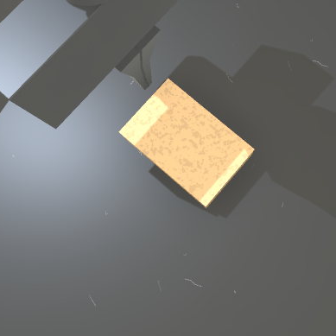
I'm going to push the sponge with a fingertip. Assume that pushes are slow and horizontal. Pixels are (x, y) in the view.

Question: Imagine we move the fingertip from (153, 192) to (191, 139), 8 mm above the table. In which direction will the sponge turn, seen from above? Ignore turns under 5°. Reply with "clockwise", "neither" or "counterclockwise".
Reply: neither
